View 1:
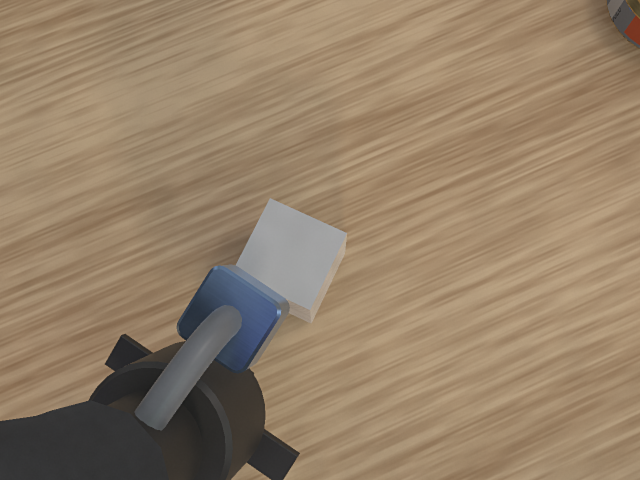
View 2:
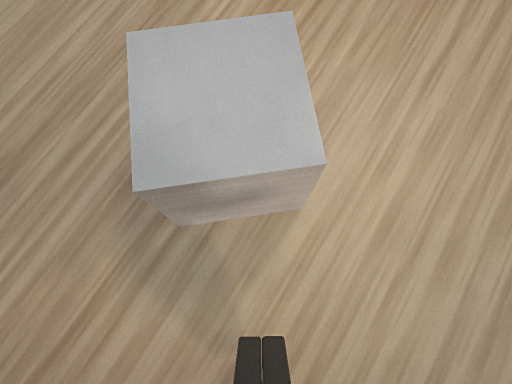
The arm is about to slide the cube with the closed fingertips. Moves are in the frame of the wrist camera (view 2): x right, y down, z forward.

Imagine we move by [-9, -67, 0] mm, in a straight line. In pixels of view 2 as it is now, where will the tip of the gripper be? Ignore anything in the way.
[233, 161]

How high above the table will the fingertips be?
32 mm

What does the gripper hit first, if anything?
The cube
